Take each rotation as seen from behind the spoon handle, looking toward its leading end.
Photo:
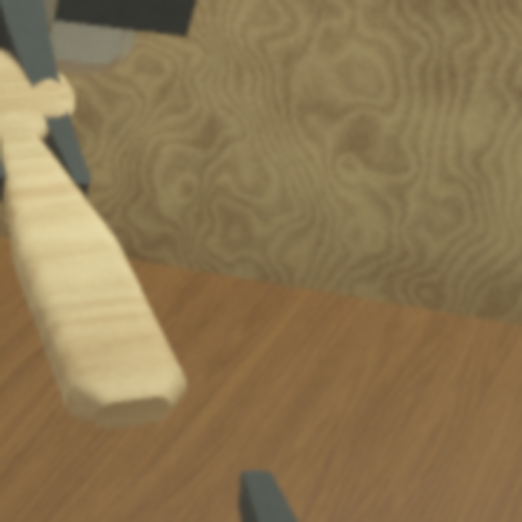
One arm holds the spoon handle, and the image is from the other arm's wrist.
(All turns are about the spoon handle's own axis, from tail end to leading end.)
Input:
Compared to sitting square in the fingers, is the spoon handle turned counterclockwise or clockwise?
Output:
clockwise

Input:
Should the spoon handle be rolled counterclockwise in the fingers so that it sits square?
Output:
yes
